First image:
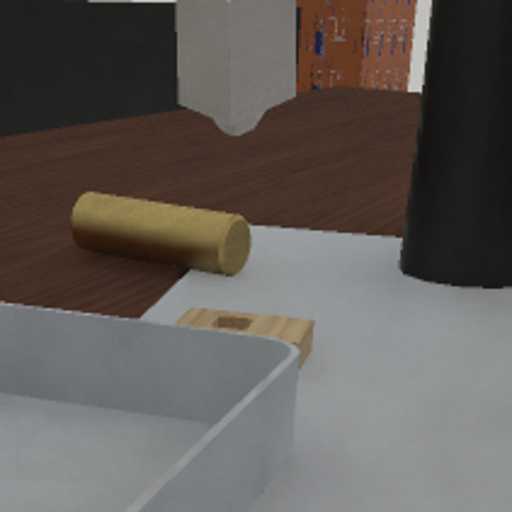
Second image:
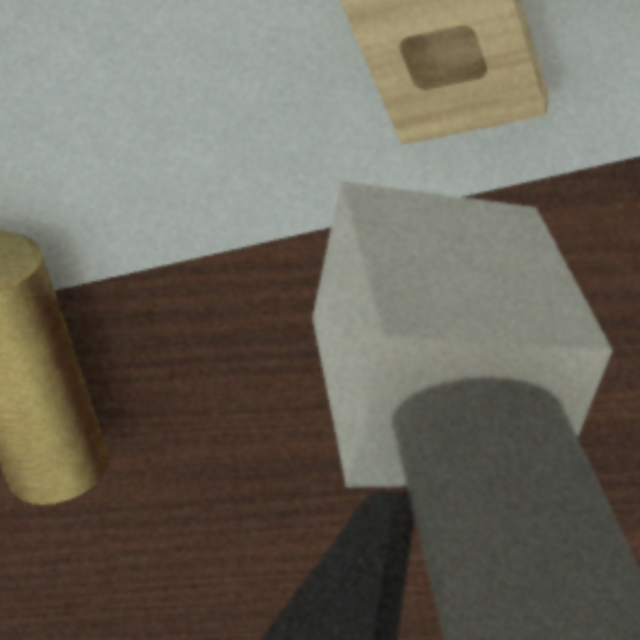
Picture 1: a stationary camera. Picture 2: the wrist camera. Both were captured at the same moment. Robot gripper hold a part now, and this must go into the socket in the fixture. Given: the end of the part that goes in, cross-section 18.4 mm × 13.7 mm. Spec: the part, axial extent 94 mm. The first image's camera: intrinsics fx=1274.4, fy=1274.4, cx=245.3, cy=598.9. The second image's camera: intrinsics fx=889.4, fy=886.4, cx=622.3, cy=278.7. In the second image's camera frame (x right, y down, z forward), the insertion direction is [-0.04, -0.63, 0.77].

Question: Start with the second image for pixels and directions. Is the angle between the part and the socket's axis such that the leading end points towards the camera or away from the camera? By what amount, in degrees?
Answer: away, 10°
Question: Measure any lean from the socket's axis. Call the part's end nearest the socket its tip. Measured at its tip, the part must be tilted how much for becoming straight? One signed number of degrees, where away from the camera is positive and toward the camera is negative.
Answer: -10°
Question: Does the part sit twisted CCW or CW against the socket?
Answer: It sits twisted 33° CW.
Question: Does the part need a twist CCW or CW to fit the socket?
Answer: It needs a 33° twist CCW.
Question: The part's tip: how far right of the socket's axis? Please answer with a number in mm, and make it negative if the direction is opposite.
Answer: 3
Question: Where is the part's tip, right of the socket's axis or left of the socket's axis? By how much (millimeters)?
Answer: right, 3 mm
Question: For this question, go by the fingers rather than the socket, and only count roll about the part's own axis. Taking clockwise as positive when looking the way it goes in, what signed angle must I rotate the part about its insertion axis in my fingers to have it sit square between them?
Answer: -14°
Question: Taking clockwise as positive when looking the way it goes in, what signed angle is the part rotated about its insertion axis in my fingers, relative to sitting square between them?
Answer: 14°
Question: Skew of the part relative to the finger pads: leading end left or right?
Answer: left
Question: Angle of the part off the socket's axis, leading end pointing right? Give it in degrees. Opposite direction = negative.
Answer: -16
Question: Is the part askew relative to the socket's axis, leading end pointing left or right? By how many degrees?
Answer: left, 16°
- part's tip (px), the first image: (238,129)
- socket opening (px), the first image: (232,322)
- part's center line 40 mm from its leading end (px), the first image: (236,13)
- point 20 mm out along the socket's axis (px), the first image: (235,269)
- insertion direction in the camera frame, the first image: [-0.06, 0.90, 0.43]
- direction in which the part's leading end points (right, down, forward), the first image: [0.01, 0.71, 0.70]
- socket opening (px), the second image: (443,58)
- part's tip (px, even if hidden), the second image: (414,231)
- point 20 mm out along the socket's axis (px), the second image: (433,97)
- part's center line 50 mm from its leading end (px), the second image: (480,413)
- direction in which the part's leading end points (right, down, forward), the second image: [-0.36, -0.54, 0.76]
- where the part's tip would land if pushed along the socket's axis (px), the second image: (456,59)
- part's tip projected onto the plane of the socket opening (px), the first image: (228,324)
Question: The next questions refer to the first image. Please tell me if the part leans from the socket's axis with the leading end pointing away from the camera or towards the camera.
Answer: away
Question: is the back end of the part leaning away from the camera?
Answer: no
